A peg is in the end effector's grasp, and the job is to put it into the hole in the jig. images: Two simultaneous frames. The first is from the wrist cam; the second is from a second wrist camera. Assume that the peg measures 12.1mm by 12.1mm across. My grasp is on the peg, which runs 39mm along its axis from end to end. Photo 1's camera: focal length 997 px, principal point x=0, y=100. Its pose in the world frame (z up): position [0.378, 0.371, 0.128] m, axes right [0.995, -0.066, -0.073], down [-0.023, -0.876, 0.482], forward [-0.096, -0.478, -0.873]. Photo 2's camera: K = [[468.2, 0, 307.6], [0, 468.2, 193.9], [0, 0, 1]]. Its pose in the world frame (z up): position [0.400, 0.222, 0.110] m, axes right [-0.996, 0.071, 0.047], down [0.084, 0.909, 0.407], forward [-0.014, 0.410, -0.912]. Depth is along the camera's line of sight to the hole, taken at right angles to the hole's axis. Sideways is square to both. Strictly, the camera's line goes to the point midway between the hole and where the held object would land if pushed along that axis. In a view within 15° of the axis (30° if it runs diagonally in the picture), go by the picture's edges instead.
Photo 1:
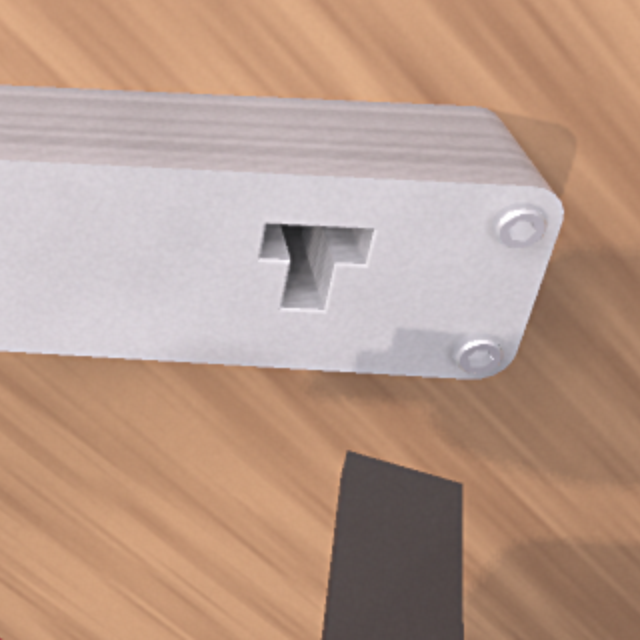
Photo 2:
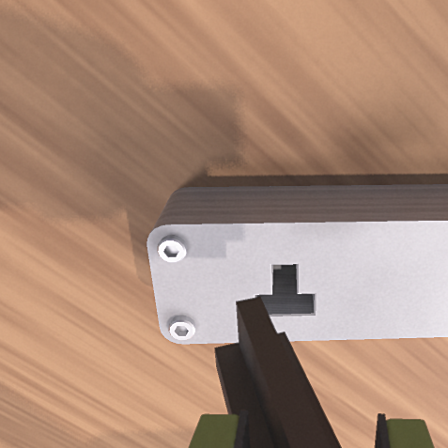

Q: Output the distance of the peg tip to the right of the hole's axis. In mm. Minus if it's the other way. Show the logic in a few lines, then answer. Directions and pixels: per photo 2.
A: Leading end at x=249, y=329, hole at x=284, y=290
Gap along the axis ≈ 26.8 mm
Pushed straight in, it lands at x=257, y=247
Its miss has a component of 28.5 px left
Scale that way ≈ 4.47 px/mm
Offset = 28.5 / 4.47 = 6.4 mm
=> -6.4
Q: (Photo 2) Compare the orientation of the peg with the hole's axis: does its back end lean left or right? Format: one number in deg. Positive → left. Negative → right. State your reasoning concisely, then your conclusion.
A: Leading end at x=249, y=329
20 mm back along its center line: x=285, y=422
If it were straight, that would be at x=239, y=434
The difference has a component of 45.7 px right
At about 7.8 px/mm, that's 45.7 / 7.8 = 5.9 mm
Its back end leans asin(5.9 / 20) = 17° that way, so its leading end points left
=> -17
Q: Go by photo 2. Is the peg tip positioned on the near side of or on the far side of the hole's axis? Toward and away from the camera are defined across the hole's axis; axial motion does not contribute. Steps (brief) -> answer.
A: Photo 2: leading end at x=249, y=329, hole at x=284, y=290
Photo 1: leading end at x=392, y=501, hole at x=311, y=270
Let g be the gap along the axis, d the offset away from photo 2's camera, and s the offset to the right in photo 2
s ≈ -6.4 mm
In photo 2 it looks 6.2 mm out along the axis: 0.58 g + 0.81 d + 0.04 s = 6.2
In photo 1 it looks 27.2 mm out along the axis: 0.64 g - 0.69 d - 0.34 s = 27.2
Solving: g = 26.9 mm, d = -11.3 mm
=> Near side
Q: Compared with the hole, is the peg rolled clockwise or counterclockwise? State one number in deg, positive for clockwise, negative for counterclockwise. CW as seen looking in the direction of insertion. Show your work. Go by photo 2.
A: Across its leading end, its midline runs from x=213, y=337 to x=284, y=321
Matched to the hole, that would run from x=213, y=337 to x=284, y=321
So it's rolled about 0°
=> 0
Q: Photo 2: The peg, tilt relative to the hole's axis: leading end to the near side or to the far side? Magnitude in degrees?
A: Far side, 3 deg
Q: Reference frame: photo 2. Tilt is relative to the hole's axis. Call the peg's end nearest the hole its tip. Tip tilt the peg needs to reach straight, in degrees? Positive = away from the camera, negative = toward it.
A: -3°
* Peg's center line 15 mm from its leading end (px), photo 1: x=385, y=619
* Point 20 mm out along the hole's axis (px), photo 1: x=346, y=379
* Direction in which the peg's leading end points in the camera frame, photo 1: [0.36, -0.48, 0.80]
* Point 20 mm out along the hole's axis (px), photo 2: x=284, y=353
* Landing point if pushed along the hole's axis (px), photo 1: x=339, y=339
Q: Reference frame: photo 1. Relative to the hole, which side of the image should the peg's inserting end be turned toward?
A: Left
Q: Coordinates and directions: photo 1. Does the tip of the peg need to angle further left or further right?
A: Further left
